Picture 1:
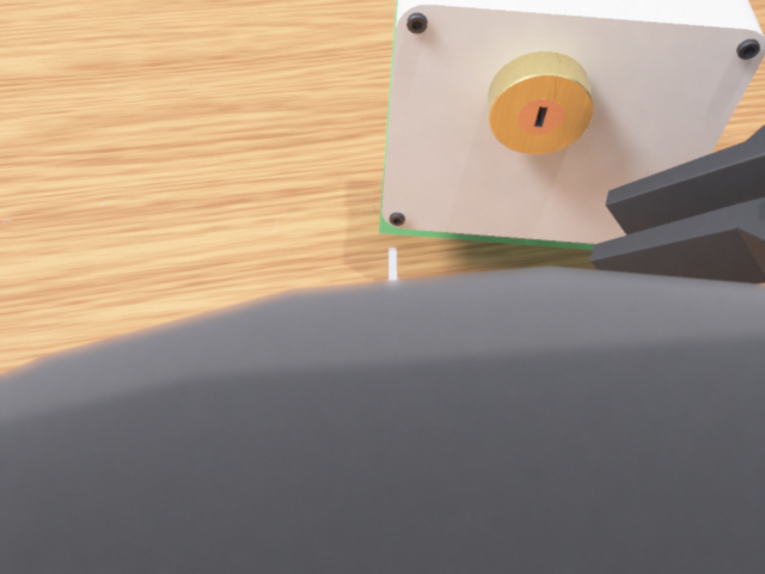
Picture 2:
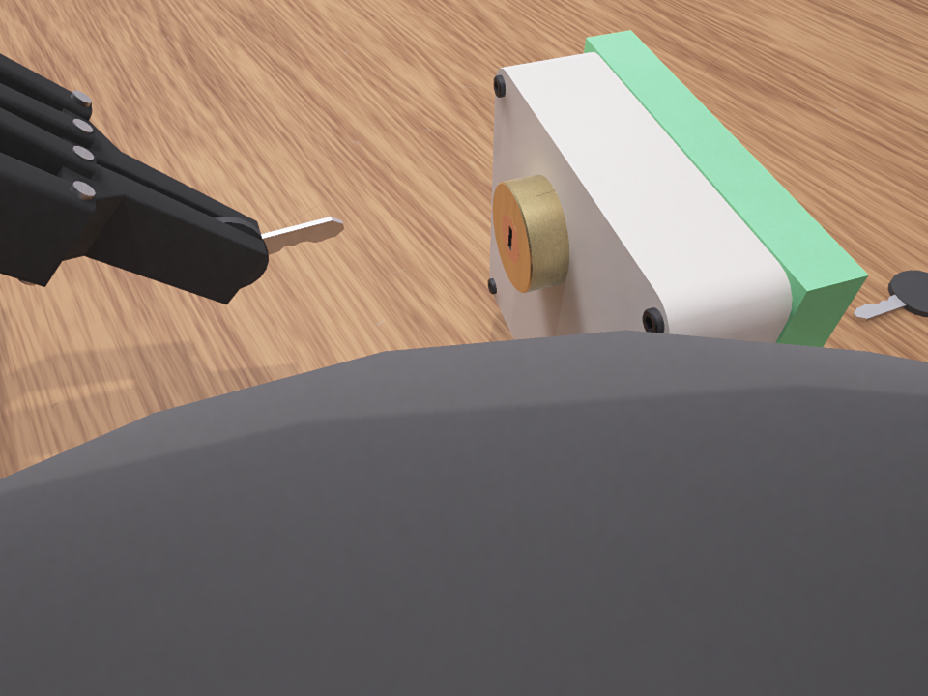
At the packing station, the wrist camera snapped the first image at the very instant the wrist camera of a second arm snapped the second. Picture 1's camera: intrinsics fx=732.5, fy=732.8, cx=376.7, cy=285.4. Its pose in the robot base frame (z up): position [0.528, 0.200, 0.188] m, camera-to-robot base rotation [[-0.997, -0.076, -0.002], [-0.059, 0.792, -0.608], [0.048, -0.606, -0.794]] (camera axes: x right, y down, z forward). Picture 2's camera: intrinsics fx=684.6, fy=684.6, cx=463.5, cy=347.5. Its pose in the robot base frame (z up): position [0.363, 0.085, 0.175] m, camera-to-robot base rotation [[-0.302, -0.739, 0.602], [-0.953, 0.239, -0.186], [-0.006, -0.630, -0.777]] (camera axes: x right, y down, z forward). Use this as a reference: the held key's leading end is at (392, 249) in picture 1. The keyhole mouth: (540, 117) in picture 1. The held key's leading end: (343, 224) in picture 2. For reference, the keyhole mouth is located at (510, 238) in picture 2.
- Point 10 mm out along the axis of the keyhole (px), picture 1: (543, 141)
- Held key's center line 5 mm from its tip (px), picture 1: (392, 264)
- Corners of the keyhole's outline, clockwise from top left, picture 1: (539, 106), (548, 107), (542, 127), (533, 126)
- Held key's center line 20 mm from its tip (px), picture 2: (276, 242)
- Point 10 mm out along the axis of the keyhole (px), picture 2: (473, 246)
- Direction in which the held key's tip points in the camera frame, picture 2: [0.93, -0.29, 0.21]
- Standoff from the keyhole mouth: 38.4 mm
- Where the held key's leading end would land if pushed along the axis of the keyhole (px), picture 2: (465, 199)
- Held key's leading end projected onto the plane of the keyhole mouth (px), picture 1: (398, 151)
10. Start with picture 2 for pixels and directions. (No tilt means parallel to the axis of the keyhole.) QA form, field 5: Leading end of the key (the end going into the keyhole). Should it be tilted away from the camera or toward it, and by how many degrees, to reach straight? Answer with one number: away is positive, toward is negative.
-2.2°
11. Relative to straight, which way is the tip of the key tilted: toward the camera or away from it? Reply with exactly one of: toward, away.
away
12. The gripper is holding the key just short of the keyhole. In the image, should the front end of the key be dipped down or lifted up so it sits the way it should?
down
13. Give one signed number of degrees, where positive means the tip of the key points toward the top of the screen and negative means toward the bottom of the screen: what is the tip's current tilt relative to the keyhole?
2.9
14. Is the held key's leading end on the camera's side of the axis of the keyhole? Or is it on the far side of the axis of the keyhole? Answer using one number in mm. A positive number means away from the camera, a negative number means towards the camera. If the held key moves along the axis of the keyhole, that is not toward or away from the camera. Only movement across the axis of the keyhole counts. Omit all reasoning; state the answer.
40.2
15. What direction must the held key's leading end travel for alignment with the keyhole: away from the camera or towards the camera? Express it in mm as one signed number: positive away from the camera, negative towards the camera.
-40.2
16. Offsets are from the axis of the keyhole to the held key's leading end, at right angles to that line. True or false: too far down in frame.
False
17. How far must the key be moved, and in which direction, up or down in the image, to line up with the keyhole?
13.2 mm down
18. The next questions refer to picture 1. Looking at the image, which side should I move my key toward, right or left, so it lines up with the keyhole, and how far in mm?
Right, 41.0 mm
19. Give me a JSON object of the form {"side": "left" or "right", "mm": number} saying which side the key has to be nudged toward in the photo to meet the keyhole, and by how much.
{"side": "right", "mm": 41.0}
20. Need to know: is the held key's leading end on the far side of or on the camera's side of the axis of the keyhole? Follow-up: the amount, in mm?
Far side, 10.6 mm
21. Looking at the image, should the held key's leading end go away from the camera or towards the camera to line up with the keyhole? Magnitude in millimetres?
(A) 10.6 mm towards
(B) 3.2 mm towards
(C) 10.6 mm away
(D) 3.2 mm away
A
